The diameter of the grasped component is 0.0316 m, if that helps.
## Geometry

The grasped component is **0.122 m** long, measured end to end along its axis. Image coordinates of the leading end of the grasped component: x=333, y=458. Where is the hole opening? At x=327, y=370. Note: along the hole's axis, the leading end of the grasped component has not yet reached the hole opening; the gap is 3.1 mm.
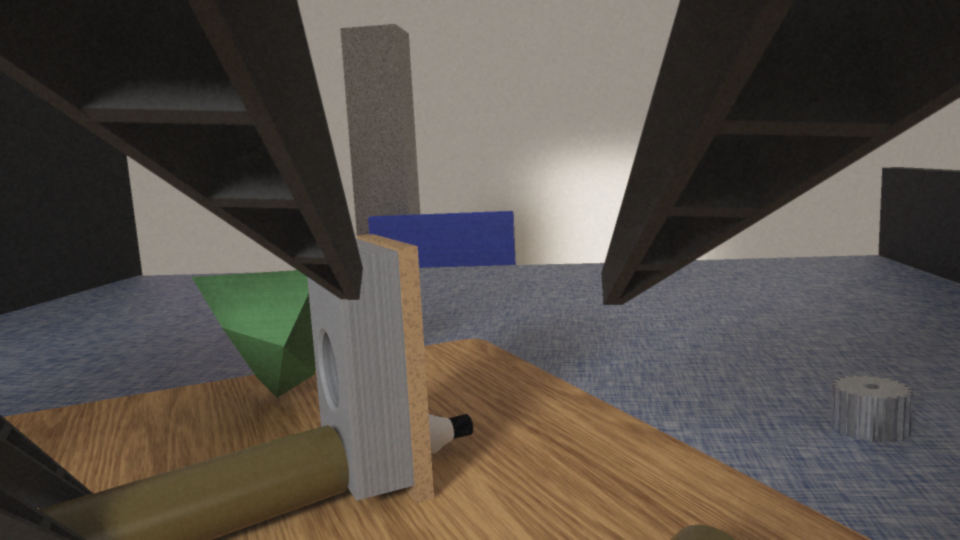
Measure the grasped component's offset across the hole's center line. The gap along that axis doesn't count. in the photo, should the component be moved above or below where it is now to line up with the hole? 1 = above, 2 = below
1

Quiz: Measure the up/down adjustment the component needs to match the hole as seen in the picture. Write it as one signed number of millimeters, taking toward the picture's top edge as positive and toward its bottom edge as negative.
+40.4 mm

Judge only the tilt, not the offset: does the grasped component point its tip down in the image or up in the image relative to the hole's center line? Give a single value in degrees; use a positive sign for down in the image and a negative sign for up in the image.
-4.1

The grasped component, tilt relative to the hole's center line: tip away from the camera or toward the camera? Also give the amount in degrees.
Away, 10.1°
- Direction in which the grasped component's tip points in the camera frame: [0.80, -0.14, 0.58]
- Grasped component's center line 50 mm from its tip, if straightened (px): x=219, y=485
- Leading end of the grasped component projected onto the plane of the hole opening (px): x=340, y=457
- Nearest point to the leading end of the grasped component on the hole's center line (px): x=321, y=371
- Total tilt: 10.9°
